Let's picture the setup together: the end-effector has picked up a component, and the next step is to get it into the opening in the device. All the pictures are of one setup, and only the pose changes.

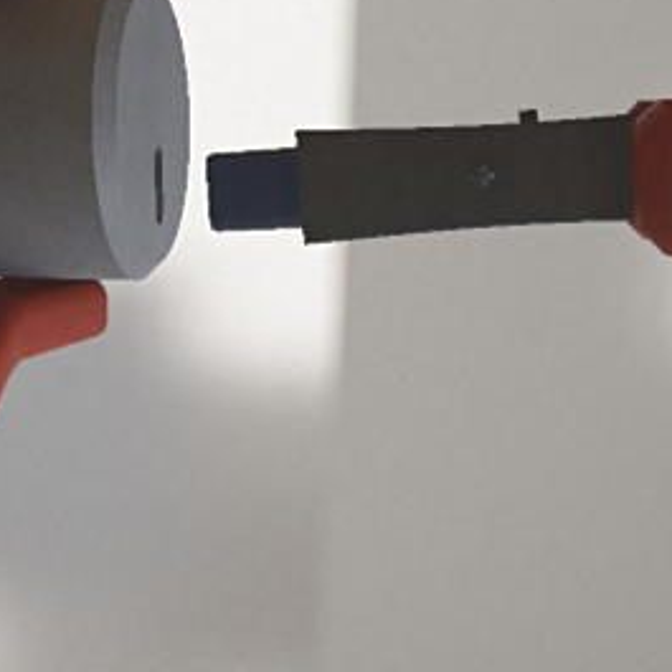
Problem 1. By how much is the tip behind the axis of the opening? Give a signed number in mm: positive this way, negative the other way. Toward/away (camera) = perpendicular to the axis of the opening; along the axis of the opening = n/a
-2.7

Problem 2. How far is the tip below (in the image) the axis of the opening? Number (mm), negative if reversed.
+0.8

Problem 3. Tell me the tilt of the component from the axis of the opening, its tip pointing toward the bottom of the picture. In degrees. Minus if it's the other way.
+4

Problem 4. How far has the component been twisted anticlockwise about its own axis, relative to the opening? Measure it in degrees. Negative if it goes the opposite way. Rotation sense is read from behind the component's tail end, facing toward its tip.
-3

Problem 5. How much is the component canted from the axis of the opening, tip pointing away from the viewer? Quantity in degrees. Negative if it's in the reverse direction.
+4

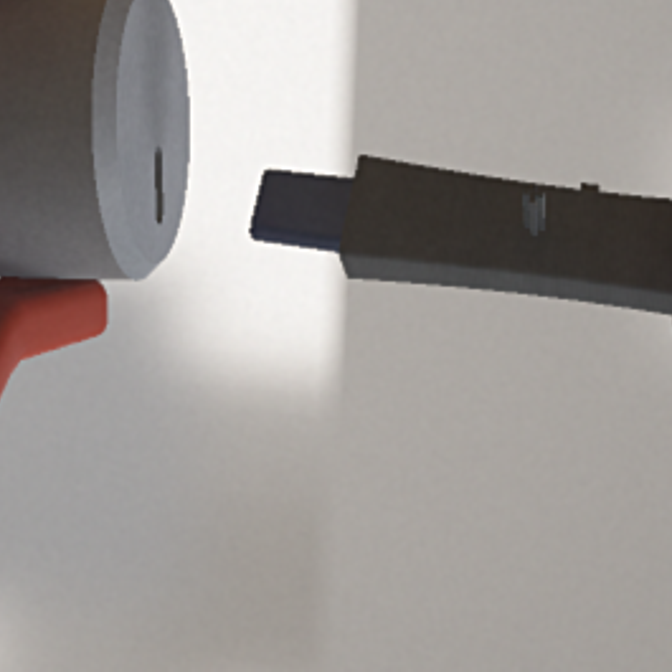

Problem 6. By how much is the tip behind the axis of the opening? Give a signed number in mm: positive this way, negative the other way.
+0.4

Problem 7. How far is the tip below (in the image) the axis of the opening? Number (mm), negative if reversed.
+2.0

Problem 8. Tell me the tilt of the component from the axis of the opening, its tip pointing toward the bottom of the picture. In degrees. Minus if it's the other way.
-6

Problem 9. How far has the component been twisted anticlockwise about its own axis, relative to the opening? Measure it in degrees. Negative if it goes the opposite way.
-31

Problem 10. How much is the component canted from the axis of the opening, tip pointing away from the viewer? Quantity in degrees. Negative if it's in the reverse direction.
+6

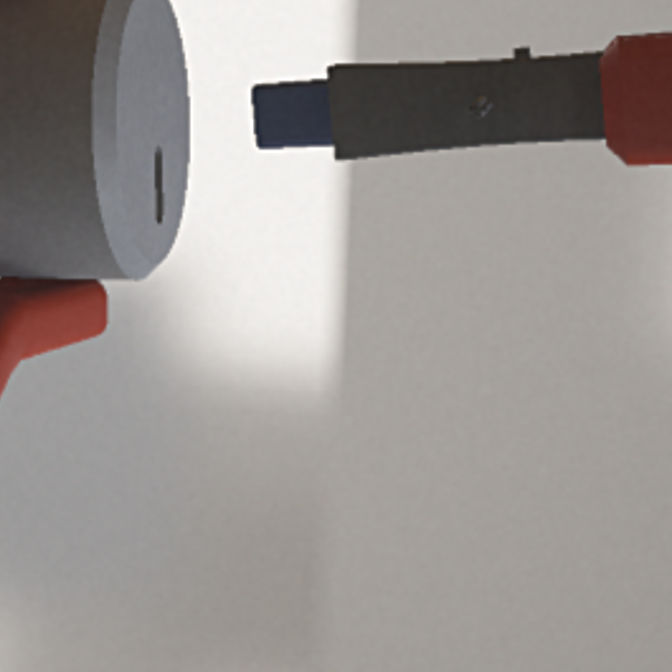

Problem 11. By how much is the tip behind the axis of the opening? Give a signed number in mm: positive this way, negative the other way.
+23.3

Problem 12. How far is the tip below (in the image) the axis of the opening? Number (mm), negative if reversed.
-8.4

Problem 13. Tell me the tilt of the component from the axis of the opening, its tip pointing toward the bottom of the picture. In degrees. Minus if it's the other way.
+3

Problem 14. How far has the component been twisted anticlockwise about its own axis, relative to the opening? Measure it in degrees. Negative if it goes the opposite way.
+5

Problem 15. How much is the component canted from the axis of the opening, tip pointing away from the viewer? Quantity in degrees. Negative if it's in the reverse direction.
+6

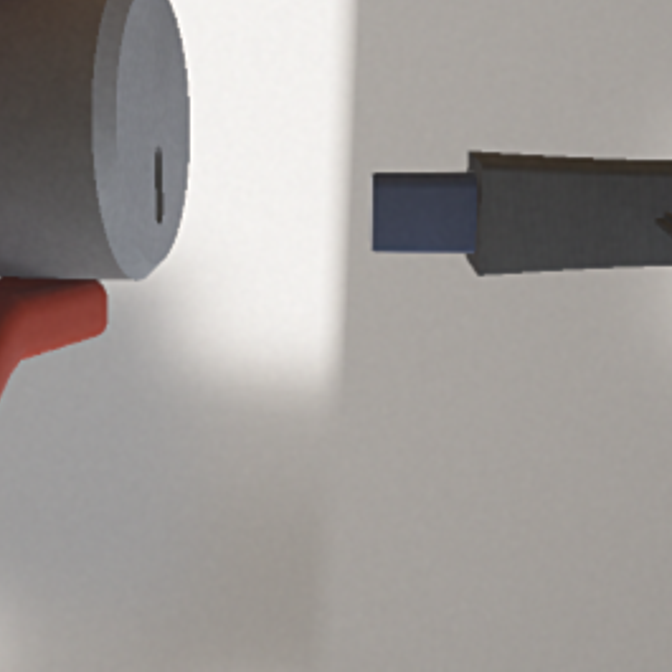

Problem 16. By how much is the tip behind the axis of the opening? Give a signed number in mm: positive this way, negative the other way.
-0.7

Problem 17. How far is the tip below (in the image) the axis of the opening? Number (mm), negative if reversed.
+2.9

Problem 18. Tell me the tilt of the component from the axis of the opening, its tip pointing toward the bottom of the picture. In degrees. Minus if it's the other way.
+1

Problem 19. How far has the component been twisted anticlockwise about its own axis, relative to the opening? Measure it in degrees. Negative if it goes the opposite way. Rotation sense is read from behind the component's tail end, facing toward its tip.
+12

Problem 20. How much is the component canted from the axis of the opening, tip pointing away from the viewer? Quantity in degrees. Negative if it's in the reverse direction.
-12
